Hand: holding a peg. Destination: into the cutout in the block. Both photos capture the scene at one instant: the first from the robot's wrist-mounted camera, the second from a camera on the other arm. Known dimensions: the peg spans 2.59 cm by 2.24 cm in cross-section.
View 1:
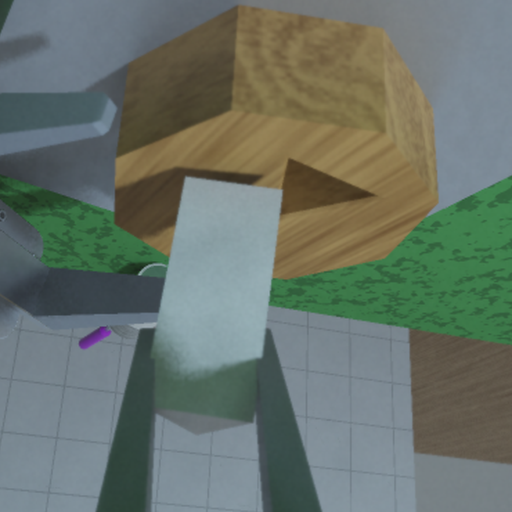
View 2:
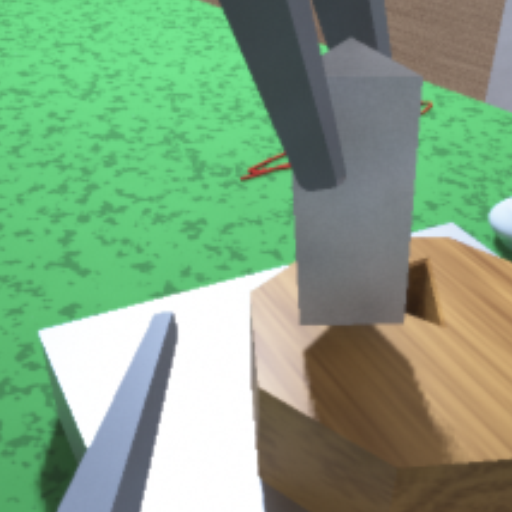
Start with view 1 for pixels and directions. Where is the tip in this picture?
[232, 198]
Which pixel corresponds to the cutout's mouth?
[313, 194]
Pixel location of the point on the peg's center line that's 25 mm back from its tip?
[219, 280]
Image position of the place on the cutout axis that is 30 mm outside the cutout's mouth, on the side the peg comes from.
[312, 291]
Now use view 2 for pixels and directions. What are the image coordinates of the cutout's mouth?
[402, 288]
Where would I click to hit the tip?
[350, 305]
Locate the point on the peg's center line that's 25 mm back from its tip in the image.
[351, 223]
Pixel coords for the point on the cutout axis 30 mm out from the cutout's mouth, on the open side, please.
[417, 194]
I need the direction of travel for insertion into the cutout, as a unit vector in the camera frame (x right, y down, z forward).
[-0.09, 0.80, 0.59]
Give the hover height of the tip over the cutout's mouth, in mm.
6 mm
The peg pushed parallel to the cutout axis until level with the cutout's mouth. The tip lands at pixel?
[348, 324]
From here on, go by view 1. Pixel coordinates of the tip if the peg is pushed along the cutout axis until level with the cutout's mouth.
[233, 179]
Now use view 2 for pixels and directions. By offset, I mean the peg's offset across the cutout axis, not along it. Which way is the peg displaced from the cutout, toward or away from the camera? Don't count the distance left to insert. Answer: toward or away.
toward
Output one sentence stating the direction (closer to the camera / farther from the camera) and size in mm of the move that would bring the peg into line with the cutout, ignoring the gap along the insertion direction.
Move it 20 mm farther from the camera.
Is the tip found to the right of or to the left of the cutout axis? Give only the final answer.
left
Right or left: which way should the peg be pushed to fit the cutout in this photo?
It should be pushed to the right.
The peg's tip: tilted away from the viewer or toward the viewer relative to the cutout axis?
away
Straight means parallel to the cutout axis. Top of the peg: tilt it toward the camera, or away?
Away
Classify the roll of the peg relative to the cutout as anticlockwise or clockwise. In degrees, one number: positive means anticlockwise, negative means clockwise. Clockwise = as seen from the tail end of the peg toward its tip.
30
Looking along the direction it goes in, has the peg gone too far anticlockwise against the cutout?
Yes
